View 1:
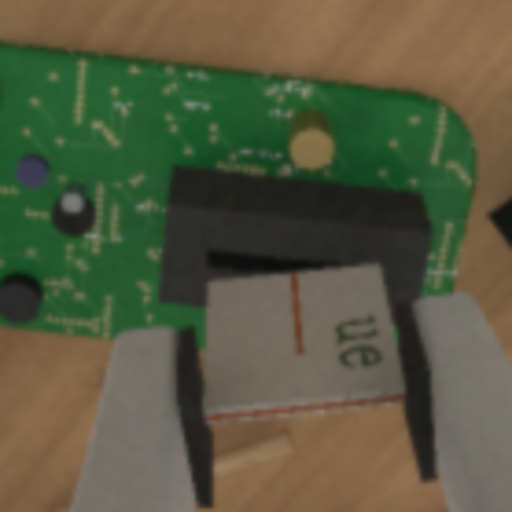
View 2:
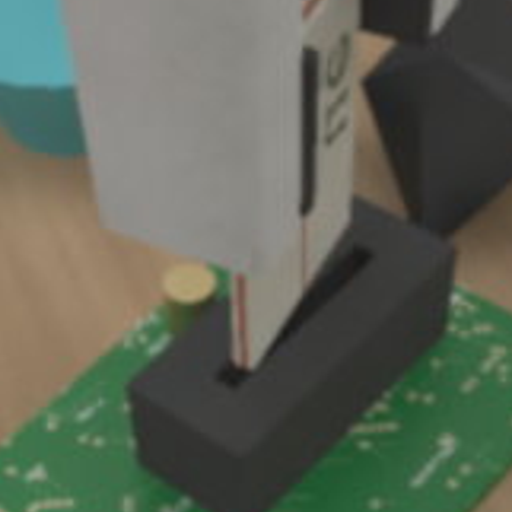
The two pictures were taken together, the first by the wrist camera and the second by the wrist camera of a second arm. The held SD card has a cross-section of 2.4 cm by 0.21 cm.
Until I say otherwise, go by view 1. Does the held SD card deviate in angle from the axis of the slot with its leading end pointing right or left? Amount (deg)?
0 degrees

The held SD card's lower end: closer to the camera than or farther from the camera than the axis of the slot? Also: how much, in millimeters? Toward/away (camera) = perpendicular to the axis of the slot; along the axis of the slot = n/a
closer, 0.2 mm

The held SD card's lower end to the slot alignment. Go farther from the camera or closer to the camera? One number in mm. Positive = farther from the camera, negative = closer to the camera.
0.2

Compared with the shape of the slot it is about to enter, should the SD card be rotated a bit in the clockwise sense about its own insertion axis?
Yes

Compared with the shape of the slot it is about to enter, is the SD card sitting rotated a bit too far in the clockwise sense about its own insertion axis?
No
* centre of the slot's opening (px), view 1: (294, 268)
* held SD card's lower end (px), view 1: (294, 278)
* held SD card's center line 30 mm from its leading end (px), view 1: (304, 398)
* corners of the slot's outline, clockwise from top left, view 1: (209, 251), (381, 268), (378, 285), (207, 268)
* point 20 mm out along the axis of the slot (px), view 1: (300, 341)
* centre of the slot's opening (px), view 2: (296, 313)
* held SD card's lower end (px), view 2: (294, 290)
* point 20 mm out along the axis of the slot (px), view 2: (297, 166)
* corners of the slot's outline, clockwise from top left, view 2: (212, 375), (355, 244), (375, 254), (233, 388)
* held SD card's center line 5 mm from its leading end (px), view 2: (294, 255)
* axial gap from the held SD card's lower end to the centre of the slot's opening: 3.4 mm
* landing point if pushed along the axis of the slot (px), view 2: (294, 313)
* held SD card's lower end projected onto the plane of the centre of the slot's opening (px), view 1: (293, 267)
